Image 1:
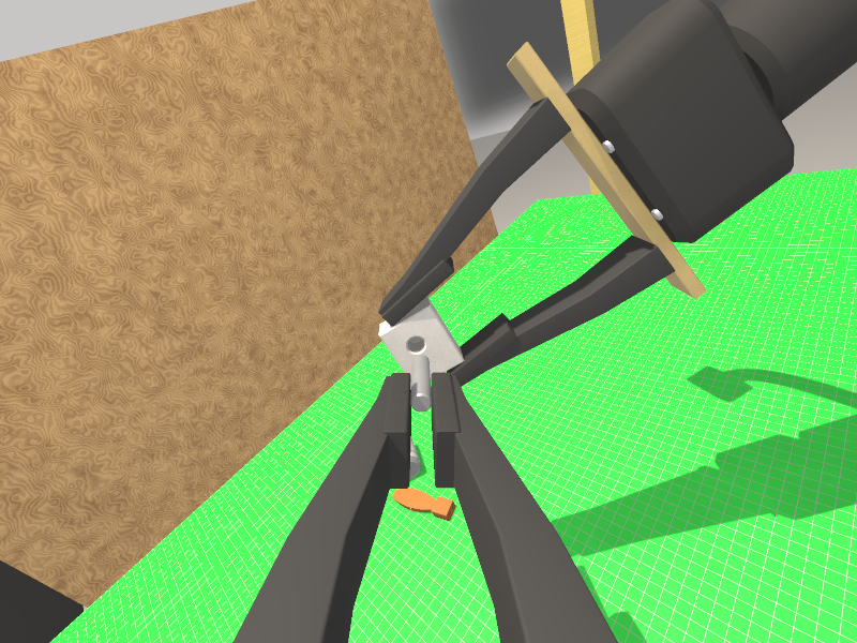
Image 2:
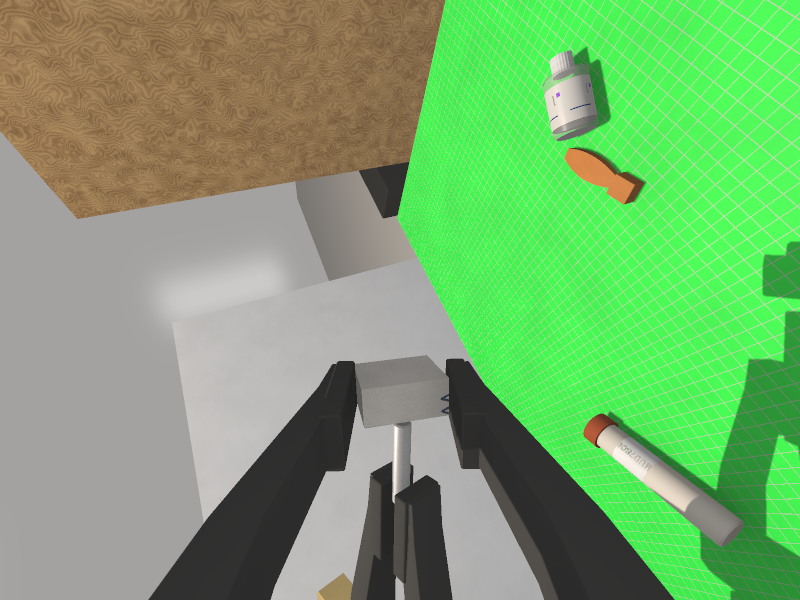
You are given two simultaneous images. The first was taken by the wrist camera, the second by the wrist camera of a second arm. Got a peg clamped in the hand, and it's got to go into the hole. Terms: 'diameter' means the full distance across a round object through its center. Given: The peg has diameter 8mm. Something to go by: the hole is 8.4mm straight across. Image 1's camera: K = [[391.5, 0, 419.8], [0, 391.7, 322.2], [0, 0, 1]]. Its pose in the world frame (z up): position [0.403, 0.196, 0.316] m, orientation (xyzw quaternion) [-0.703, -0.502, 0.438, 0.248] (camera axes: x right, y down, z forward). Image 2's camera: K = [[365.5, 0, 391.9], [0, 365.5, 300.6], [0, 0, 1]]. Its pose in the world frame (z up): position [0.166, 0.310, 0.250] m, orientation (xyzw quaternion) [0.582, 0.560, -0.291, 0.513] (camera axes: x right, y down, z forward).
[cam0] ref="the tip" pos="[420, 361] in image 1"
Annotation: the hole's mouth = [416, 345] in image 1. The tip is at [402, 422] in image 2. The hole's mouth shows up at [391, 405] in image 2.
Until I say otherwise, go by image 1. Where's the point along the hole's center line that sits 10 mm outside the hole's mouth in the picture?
[417, 354]
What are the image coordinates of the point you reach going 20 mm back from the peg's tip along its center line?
[421, 380]
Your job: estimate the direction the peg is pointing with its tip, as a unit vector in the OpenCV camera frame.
[0.00, -0.31, 0.95]
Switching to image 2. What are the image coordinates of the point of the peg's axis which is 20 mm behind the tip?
[401, 463]
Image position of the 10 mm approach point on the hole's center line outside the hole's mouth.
[392, 427]
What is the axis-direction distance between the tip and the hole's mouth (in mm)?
9 mm
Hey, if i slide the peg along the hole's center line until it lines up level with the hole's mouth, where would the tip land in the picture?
[401, 403]
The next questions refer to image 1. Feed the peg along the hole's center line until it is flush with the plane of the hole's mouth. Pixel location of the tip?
[419, 353]
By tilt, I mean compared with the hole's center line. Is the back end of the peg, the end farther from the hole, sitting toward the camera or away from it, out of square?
Toward the camera
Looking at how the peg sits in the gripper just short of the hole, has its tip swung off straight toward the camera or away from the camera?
Its tip has swung 3° away from the camera.
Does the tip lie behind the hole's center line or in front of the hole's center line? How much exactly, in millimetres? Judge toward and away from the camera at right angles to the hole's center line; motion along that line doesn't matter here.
behind, 5 mm
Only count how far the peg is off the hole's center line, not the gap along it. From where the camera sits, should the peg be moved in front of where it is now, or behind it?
in front
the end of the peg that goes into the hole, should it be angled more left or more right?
left
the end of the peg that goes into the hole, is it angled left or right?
right
